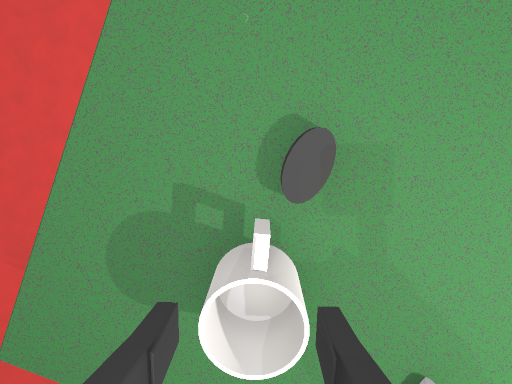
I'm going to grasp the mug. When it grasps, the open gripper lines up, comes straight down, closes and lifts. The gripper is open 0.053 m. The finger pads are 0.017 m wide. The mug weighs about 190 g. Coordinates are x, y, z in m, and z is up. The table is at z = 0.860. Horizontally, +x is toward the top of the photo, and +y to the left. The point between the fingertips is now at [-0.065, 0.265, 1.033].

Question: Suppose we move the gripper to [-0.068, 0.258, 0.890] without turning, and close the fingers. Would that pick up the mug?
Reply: Yes

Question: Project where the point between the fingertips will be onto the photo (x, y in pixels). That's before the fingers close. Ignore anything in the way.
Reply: [264, 226]
